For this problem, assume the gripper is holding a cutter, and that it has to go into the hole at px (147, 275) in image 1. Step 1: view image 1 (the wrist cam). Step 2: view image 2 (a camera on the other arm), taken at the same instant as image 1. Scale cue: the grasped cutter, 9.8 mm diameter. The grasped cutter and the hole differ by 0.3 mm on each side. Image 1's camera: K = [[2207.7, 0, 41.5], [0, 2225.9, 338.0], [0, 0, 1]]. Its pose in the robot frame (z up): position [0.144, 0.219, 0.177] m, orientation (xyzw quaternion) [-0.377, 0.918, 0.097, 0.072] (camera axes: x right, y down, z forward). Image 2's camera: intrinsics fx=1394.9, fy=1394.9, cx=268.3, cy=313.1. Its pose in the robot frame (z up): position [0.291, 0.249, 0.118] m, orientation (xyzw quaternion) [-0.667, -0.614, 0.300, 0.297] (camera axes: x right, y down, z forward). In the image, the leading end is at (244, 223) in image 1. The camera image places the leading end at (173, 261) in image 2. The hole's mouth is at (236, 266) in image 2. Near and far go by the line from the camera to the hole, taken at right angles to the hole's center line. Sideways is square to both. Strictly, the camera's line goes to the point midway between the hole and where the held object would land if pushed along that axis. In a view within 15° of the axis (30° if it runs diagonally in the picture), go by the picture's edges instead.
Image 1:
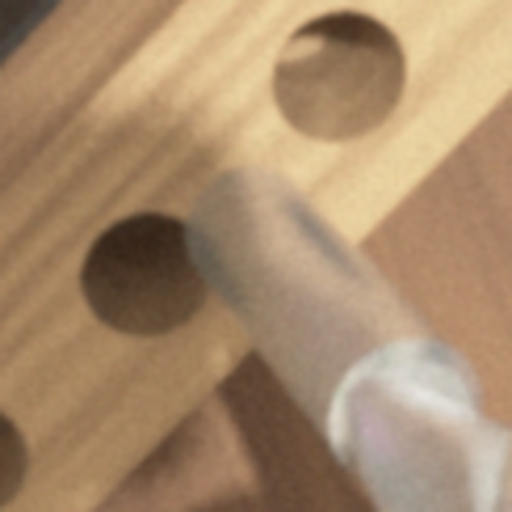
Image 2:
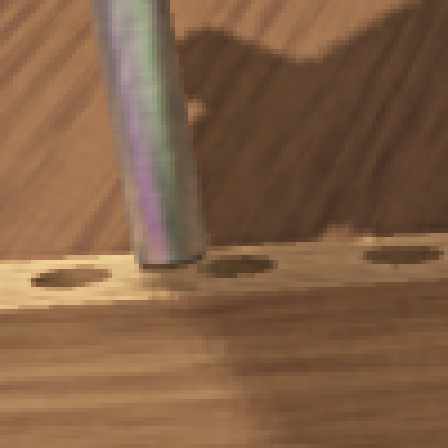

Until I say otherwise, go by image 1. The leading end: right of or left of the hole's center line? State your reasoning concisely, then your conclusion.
Leading end at (244, 223), hole at (147, 275)
Gap along the axis ≈ 0.5 mm
Pushed straight in, it lands at (243, 221)
Its miss has a component of 110.2 px right
Scale that way ≈ 13.09 px/mm
Offset = 110.2 / 13.09 = 8.4 mm
Answer: right

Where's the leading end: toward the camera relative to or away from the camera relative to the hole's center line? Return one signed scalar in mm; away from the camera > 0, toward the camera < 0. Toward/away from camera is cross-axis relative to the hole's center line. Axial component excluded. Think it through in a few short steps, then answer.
Image 1: leading end at (244, 223), hole at (147, 275)
Image 2: leading end at (173, 261), hole at (236, 266)
Let g be the gap along the axis, d the offset away from image 1's camera, and s the offset to the right in image 1
s ≈ 8.4 mm
In image 1 it looks -1.0 mm out along the axis: 0.4 g + 0.91 d - 0.06 s = -1.0
In image 2 it looks 1.1 mm out along the axis: 0.97 g + 0.22 d + 0.09 s = 1.1
Solving: g = 0.5 mm, d = -0.8 mm
Answer: -0.8

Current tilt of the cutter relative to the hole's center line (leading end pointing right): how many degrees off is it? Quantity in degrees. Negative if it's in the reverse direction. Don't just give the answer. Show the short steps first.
Leading end at (244, 223)
30 mm back along its center line: (368, 369)
If it were straight, that would be at (330, 391)
The difference has a component of 43.4 px right
At about 15.78 px/mm, that's 43.4 / 15.78 = 2.8 mm
Its back end leans asin(2.8 / 30) = 5° that way, so its leading end points left
Answer: -5

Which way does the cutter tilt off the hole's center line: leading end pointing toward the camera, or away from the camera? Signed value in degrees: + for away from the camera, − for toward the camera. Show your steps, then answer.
Leading end at (244, 223)
30 mm back along its center line: (368, 369)
If it were straight, that would be at (330, 391)
The difference has a component of 3.8 px toward the camera
At about 13.94 px/mm, that's 3.8 / 13.94 = 0.3 mm
Its back end leans asin(0.3 / 30) = 1° that way, so its leading end points away from the camera
Answer: +1

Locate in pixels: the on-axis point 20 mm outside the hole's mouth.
(188, 385)

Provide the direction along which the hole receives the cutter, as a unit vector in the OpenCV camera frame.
[-0.10, -0.40, 0.91]

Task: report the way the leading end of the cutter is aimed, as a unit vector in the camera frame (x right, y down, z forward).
[-0.18, -0.35, 0.92]

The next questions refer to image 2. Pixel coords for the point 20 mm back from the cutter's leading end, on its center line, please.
(146, 106)

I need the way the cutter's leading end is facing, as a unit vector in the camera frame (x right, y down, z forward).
[0.15, 0.96, 0.25]

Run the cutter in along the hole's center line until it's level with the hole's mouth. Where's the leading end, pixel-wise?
(173, 265)

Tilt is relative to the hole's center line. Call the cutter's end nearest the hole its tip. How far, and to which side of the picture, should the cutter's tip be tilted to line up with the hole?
5° to the left

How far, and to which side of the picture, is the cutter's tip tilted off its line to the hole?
5° to the right
